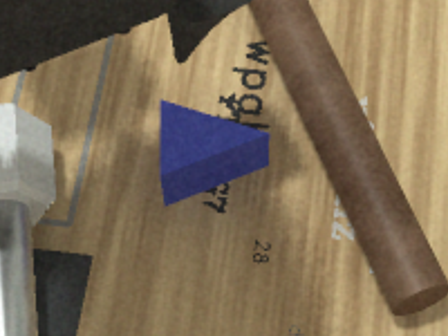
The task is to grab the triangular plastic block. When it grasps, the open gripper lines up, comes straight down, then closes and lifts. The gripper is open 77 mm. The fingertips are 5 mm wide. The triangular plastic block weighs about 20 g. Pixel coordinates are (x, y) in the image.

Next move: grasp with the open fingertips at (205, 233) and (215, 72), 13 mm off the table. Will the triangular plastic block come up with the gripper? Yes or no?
Yes
